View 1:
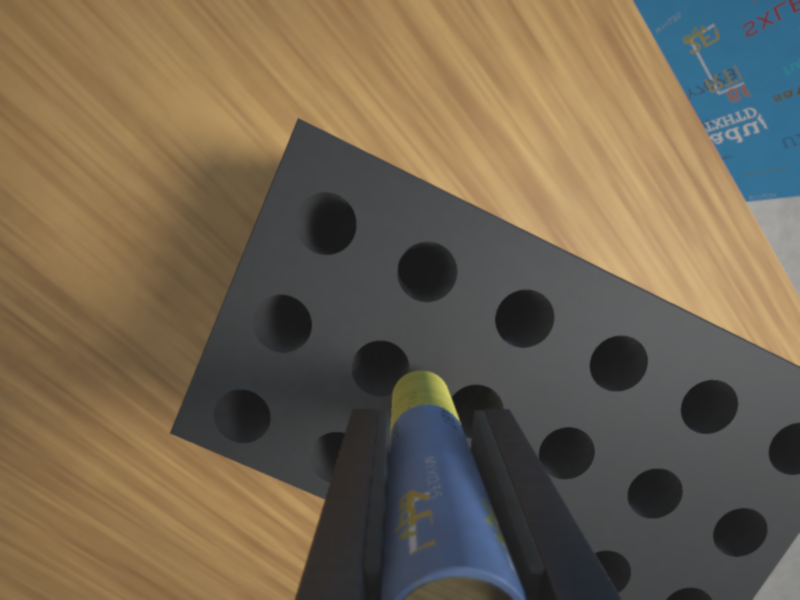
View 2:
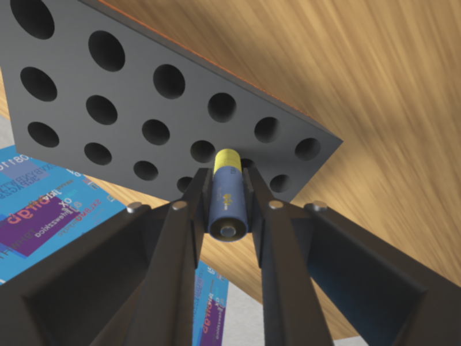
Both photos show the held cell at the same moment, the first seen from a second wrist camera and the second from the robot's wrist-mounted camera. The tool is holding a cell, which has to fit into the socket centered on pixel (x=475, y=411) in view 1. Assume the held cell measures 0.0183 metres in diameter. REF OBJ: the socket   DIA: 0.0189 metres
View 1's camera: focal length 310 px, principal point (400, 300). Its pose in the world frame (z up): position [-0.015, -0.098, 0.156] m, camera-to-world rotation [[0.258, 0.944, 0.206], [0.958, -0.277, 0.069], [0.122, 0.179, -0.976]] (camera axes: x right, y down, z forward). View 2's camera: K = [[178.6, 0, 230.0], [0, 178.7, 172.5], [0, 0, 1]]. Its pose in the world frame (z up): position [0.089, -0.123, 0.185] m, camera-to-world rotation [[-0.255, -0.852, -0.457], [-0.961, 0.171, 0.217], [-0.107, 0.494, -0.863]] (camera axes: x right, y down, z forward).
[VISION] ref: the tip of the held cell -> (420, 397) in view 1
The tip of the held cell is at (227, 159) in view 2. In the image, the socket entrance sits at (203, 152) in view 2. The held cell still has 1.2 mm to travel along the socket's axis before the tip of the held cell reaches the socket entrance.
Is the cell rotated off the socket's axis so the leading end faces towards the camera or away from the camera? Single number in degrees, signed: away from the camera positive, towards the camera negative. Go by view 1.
0
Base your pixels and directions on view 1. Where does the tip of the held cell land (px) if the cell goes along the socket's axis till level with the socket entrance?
(420, 395)
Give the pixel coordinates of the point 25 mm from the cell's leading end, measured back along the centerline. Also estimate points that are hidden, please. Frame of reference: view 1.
(427, 441)
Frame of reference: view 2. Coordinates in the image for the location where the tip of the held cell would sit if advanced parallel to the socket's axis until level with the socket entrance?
(227, 158)
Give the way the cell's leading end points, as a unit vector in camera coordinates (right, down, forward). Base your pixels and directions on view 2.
[-0.01, -0.55, 0.84]
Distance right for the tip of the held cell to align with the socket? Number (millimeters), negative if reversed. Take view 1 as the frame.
15
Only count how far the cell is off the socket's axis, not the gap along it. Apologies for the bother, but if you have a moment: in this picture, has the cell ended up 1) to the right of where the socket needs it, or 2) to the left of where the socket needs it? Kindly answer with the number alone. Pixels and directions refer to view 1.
2
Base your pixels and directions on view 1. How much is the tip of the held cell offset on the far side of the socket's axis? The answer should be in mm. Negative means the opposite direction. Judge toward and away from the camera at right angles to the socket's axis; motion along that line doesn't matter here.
-11
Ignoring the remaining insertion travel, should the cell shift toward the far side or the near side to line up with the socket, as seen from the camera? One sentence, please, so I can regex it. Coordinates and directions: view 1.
It should shift toward the far side.
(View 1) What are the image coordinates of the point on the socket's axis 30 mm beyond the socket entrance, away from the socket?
(506, 473)
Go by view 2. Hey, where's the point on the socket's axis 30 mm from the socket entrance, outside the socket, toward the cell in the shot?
(197, 174)
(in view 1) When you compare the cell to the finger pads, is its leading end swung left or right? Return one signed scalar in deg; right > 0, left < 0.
0
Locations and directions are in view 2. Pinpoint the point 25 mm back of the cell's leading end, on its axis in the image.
(227, 178)
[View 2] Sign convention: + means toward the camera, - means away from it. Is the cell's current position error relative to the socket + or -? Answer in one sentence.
The error is -.
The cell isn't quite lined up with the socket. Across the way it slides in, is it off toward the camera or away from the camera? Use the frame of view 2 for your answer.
away
